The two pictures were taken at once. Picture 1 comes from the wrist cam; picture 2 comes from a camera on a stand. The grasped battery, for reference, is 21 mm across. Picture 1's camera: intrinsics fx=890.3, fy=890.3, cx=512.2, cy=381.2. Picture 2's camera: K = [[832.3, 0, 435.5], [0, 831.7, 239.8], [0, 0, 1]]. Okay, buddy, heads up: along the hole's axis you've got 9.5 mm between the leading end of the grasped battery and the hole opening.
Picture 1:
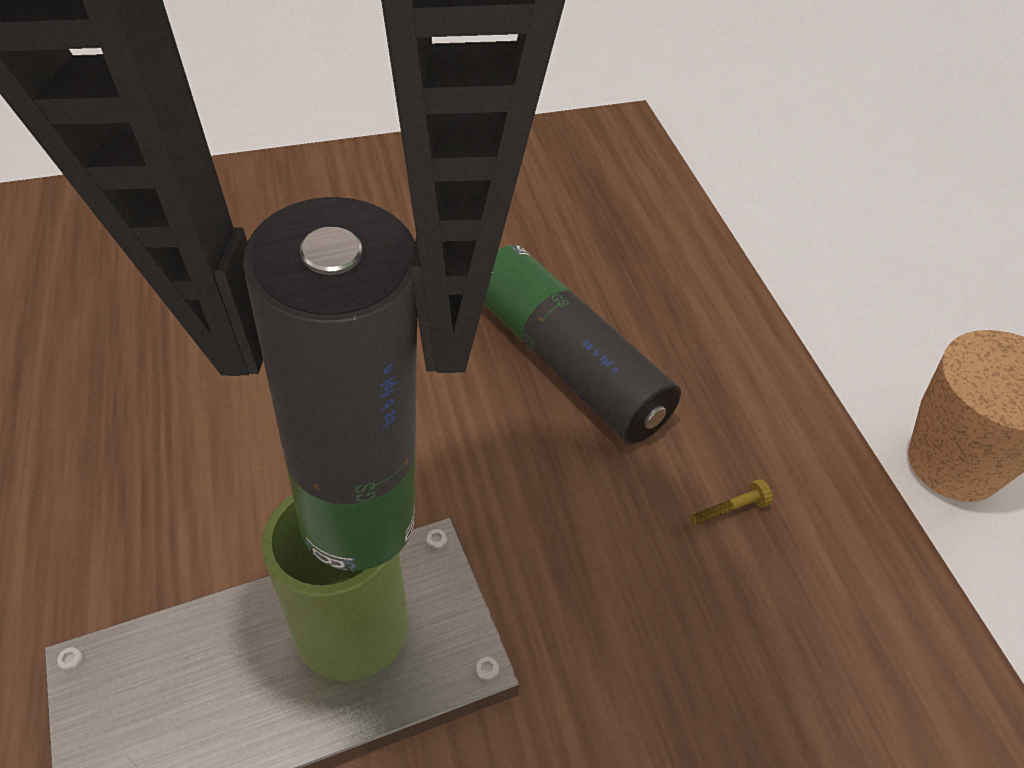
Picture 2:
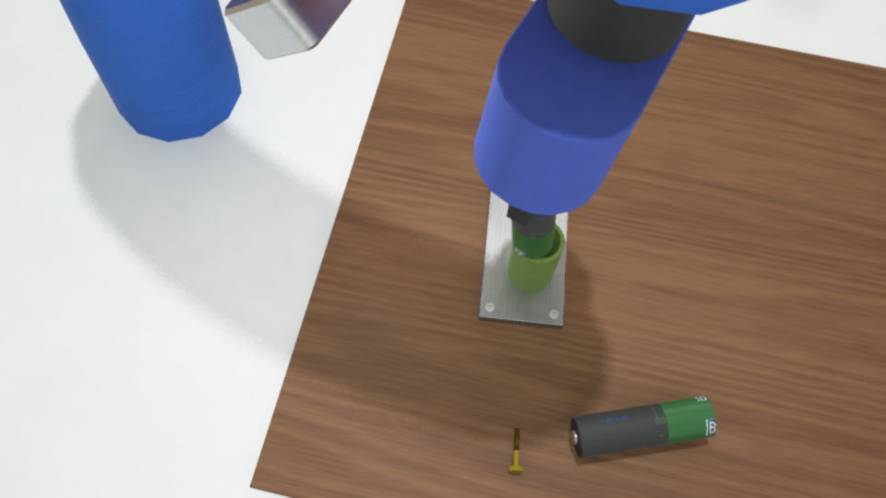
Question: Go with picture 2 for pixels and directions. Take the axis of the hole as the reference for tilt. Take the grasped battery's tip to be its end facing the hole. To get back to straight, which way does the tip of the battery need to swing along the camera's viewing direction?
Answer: Toward the camera
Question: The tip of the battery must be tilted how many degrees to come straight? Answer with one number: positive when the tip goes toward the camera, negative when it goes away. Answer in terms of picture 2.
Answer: +3°
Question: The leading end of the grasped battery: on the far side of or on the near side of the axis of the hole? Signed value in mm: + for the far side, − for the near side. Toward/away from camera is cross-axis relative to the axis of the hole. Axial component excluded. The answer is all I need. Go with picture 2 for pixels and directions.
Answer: -6.4
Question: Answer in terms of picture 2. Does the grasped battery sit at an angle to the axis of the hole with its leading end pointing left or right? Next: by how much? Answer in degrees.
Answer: Right, 5 deg
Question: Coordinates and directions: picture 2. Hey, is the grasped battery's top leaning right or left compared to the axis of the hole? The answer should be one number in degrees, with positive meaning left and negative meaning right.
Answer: 5
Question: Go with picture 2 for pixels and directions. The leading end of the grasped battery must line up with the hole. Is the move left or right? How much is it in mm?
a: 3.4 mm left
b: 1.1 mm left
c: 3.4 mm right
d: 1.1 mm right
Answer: c
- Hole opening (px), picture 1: x=328, y=534
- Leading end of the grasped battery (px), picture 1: x=357, y=518
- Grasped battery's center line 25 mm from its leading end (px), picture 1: x=350, y=447
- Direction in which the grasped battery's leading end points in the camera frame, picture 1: [-0.10, 0.58, 0.81]
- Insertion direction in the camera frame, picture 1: [-0.02, 0.65, 0.76]
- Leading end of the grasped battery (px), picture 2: x=532, y=240
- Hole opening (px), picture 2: x=539, y=239
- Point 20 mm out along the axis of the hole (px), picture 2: x=545, y=221
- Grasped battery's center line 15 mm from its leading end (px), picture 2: x=533, y=227
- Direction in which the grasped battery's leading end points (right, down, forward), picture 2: [0.09, 0.41, 0.91]
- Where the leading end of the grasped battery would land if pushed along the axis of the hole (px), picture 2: x=530, y=248
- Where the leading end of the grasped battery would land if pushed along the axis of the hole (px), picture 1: x=362, y=544
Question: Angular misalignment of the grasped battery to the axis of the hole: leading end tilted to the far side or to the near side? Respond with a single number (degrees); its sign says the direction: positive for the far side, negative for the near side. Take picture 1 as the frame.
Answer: 6
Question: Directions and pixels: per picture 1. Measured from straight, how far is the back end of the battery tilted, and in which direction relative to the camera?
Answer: 6°, toward the camera
